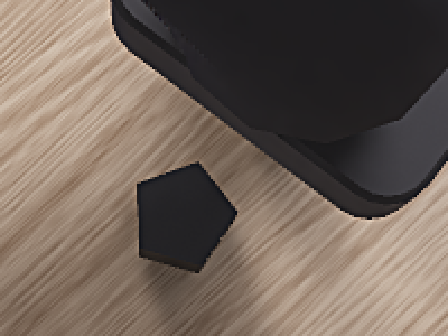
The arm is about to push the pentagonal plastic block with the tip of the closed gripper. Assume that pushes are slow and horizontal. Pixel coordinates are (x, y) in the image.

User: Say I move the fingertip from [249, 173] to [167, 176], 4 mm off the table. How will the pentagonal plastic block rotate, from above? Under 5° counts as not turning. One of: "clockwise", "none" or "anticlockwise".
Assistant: anticlockwise
